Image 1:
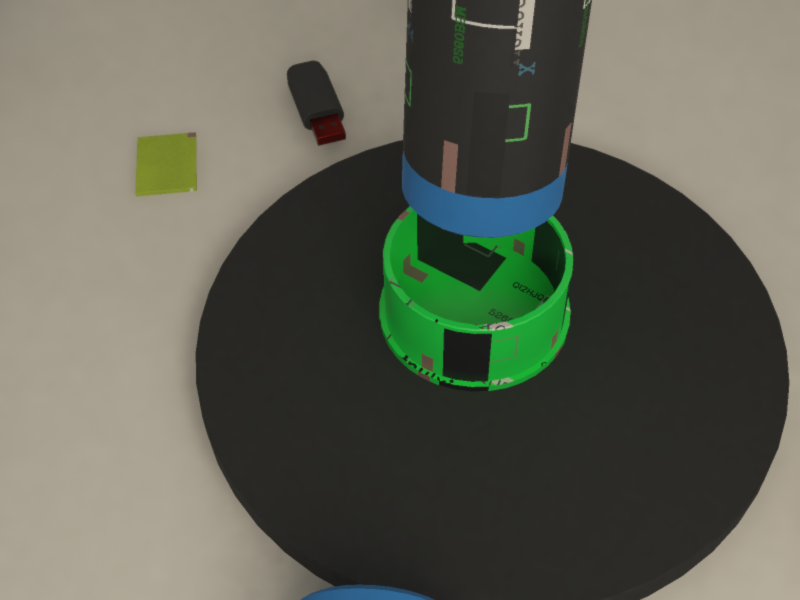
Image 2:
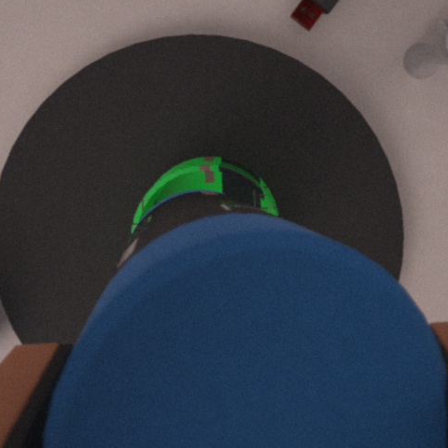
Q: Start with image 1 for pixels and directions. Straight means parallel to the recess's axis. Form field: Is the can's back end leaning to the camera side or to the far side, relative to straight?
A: The back end leans 9.9° to the far side.
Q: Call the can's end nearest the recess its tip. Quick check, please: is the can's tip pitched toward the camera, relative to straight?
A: Yes
